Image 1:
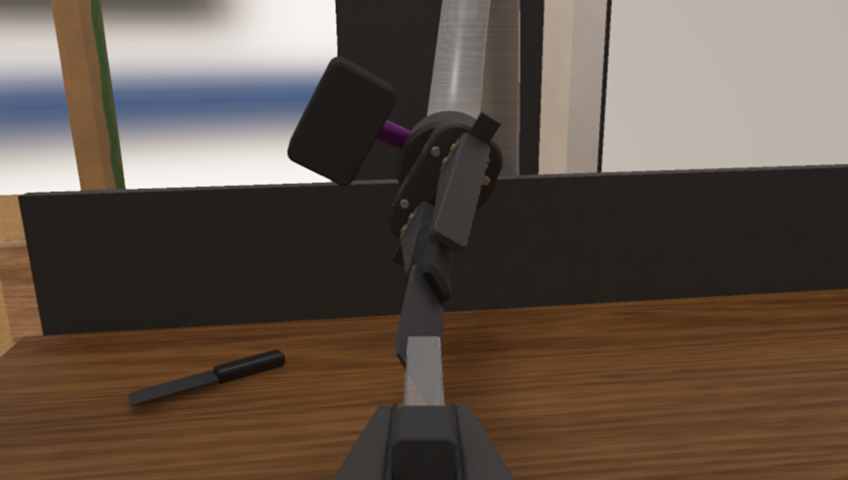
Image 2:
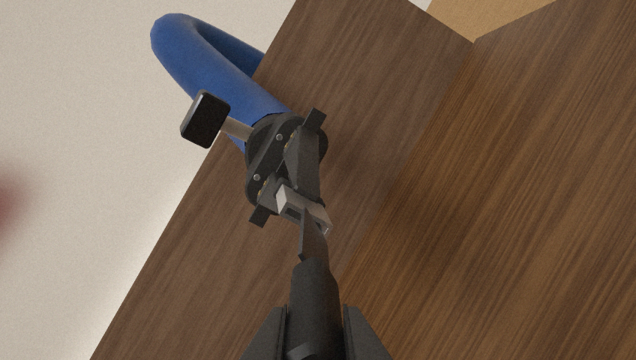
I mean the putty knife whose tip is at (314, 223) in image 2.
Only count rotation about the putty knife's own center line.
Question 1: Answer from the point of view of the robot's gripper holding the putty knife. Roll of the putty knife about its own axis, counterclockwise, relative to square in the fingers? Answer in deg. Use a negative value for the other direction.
30
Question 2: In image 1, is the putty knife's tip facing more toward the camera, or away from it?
Toward
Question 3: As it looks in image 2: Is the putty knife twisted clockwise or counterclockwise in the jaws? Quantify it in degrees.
30° counterclockwise
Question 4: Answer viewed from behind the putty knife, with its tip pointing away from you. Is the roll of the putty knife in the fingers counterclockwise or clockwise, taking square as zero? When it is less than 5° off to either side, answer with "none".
Counterclockwise
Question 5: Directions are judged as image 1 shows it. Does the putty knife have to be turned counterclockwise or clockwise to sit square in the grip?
Counterclockwise
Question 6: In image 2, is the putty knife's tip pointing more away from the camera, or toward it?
Away
